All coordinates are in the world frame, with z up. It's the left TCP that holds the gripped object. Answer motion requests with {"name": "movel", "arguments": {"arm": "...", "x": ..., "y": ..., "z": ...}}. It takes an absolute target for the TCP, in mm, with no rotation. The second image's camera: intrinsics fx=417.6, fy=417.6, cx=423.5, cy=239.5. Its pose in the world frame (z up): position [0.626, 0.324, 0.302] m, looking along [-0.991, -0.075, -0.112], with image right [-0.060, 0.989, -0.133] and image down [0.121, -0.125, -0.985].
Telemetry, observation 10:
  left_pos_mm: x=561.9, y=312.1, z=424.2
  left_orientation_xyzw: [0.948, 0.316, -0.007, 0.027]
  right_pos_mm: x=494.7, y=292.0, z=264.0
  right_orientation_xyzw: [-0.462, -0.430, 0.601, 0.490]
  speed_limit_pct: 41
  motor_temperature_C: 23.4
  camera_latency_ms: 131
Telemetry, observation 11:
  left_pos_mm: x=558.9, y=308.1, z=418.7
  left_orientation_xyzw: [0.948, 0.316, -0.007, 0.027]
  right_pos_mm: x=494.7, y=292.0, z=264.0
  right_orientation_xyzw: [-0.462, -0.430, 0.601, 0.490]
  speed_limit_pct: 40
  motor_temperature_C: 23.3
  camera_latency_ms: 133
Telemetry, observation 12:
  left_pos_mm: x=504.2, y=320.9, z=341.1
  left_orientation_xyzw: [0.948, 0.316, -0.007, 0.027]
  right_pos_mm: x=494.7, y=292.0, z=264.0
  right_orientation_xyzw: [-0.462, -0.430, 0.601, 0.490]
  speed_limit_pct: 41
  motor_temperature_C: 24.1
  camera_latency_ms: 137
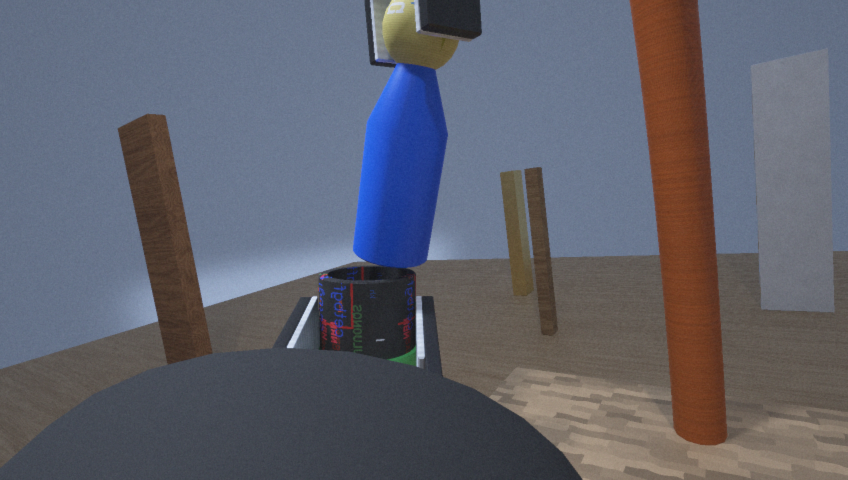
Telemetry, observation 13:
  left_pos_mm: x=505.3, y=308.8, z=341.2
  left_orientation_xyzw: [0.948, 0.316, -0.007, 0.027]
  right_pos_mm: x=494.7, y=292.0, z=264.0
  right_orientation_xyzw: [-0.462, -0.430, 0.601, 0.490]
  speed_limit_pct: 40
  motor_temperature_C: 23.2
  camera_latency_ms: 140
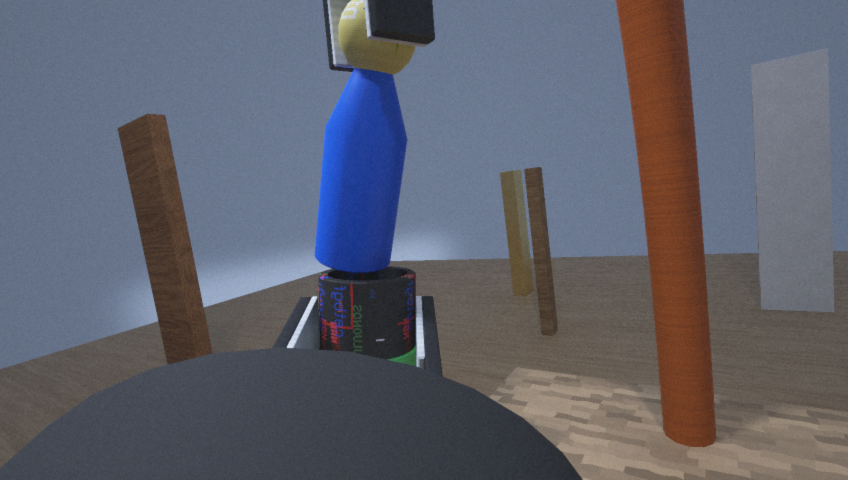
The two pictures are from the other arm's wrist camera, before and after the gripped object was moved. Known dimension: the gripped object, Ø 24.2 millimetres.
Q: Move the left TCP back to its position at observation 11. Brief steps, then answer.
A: Now at x=505.3, y=308.8, z=341.2
Move by x=53.6, y=-0.7, z=77.5
x: 505.3 + 53.6 = 558.9
y: 308.8 - 0.7 = 308.1
z: 341.2 + 77.5 = 418.7
=> {"name": "movel", "arguments": {"arm": "left", "x": 558.9, "y": 308.1, "z": 418.7}}
